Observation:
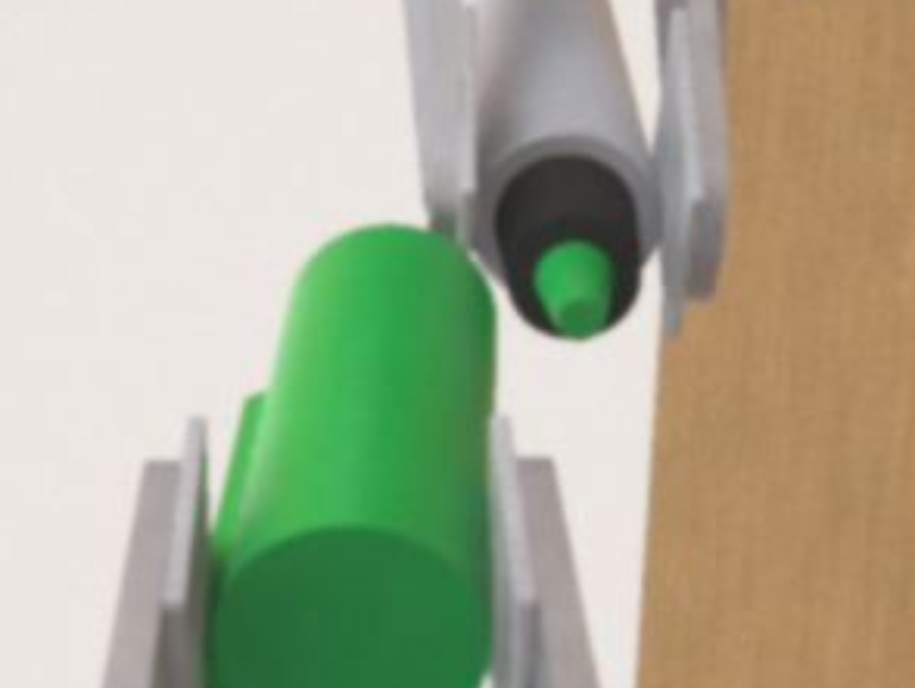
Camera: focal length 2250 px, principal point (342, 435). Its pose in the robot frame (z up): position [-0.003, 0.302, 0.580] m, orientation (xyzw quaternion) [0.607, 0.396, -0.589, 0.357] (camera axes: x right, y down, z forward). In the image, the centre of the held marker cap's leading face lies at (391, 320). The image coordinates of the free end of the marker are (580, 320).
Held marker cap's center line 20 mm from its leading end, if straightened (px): (388, 431)

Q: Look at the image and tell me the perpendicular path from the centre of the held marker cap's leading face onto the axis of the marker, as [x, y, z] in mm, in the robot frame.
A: [0.8, 0.6, -15.6]
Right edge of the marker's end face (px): (604, 319)
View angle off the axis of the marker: 25°

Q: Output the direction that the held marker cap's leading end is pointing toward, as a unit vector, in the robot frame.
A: [-0.80, -0.59, -0.10]
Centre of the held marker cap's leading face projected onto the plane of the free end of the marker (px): (392, 309)

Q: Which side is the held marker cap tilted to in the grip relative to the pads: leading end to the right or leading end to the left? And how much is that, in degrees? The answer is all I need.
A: 4° right

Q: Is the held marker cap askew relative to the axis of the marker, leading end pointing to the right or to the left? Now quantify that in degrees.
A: 2° right

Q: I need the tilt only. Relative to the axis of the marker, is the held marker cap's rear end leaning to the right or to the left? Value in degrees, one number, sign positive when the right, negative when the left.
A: -2
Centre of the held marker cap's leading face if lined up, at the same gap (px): (582, 331)

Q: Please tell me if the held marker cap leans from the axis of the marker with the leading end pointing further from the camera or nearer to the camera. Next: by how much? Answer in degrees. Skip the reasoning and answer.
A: 0°

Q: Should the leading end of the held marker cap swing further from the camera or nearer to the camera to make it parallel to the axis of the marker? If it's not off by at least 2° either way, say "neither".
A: neither
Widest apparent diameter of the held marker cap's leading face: 213 px
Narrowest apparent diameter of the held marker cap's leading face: 192 px
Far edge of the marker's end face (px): (581, 342)

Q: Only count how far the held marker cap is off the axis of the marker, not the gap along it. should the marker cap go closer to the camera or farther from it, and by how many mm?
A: farther from the camera, 2.1 mm

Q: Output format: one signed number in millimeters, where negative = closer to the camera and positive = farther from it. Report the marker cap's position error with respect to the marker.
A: -2.1
